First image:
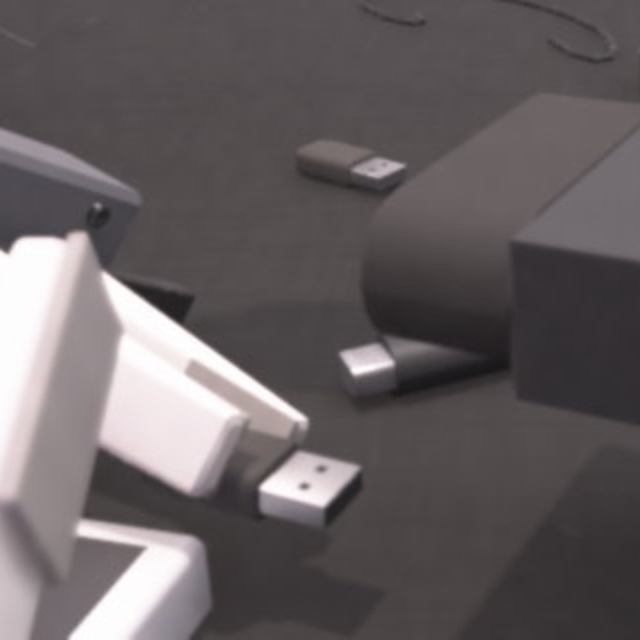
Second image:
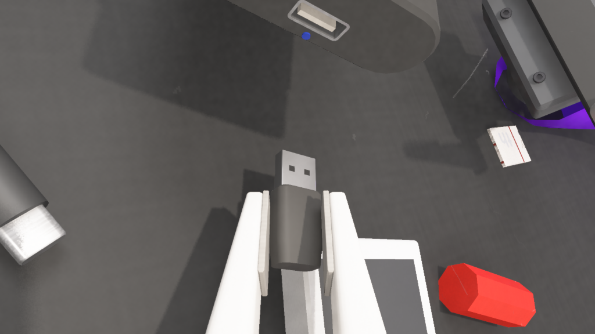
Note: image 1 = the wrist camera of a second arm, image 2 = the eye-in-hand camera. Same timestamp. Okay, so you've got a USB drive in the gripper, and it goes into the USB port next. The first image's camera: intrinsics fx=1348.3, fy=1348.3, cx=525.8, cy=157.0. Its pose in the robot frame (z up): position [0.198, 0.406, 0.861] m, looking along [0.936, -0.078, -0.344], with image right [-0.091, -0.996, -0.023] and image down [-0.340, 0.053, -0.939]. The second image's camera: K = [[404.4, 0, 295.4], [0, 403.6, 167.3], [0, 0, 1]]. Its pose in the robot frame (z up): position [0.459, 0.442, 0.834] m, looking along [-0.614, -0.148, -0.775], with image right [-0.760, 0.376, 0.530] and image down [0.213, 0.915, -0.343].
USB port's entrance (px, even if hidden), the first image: (456, 232)
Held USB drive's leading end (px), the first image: (344, 498)
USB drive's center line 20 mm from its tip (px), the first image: (236, 469)
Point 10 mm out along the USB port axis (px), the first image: (400, 223)
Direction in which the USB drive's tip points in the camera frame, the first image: [0.93, 0.14, -0.35]
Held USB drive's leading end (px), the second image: (295, 156)
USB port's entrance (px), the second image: (319, 21)
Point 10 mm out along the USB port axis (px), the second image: (317, 56)
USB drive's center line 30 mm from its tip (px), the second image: (296, 252)
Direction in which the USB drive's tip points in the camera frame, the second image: [0.00, -0.90, 0.44]
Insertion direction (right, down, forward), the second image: [0.05, -0.90, 0.43]
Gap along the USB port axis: 12 mm
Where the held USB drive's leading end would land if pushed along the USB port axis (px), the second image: (297, 124)
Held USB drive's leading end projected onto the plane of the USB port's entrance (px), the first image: (409, 515)
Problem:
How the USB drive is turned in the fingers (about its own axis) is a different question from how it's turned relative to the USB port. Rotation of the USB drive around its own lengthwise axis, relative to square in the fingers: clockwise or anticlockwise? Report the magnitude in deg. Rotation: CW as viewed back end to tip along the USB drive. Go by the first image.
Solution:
Clockwise, 31°
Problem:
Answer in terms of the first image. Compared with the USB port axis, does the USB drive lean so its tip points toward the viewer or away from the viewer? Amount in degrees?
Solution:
Away, 3°
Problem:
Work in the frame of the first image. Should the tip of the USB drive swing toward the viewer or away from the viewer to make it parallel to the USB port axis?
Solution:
Toward
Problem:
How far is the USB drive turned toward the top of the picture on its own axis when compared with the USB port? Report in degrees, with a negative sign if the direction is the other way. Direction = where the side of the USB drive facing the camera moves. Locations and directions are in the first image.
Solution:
1
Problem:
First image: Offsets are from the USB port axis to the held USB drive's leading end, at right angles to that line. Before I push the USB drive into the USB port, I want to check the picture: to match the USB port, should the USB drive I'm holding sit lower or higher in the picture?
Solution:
higher
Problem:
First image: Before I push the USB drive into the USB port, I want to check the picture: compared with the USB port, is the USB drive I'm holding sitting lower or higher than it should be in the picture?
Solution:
lower
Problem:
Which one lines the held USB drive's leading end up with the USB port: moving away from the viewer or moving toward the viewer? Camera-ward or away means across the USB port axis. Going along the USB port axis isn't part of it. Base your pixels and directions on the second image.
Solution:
Toward
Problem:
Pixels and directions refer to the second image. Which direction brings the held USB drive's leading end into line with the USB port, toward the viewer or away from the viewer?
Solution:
Toward
